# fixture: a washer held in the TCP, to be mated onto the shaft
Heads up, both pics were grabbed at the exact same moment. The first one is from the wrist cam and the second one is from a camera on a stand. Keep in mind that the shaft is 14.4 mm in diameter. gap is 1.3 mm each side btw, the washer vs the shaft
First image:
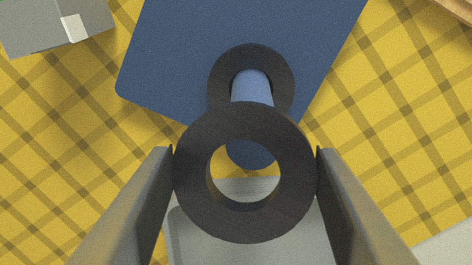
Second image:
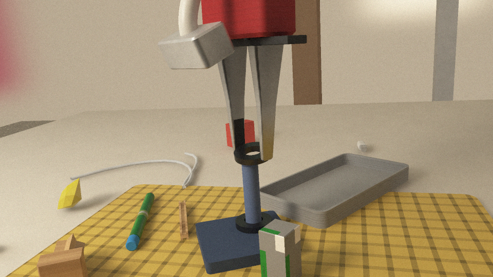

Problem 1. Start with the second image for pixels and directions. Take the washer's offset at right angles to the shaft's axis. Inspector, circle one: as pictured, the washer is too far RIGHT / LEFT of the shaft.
Right

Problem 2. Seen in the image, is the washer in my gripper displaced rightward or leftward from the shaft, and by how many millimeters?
Rightward, 3.7 mm

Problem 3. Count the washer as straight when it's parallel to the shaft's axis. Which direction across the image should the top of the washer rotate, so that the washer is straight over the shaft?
Right

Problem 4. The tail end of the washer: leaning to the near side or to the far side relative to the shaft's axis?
Near side

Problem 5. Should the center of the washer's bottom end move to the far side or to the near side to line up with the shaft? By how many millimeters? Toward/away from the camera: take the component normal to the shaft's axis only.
0.3 mm to the near side
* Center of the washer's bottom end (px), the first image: (245, 169)
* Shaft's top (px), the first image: (253, 145)
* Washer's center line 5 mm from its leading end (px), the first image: (242, 175)
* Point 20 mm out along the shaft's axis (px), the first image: (255, 184)
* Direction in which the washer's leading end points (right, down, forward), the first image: [0.13, -0.20, 0.97]
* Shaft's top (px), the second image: (249, 164)
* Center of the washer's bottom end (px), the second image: (253, 156)
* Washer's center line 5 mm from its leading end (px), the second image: (252, 151)
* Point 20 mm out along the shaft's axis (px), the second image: (248, 142)
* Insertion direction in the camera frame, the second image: [0.07, 0.97, 0.24]
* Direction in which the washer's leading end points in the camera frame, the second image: [0.14, 0.90, 0.42]
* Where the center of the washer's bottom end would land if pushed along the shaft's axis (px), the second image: (254, 164)
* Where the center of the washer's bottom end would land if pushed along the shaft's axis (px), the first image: (245, 156)

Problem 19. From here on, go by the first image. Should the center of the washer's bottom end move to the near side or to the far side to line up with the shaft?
Near side

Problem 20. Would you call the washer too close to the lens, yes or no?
No
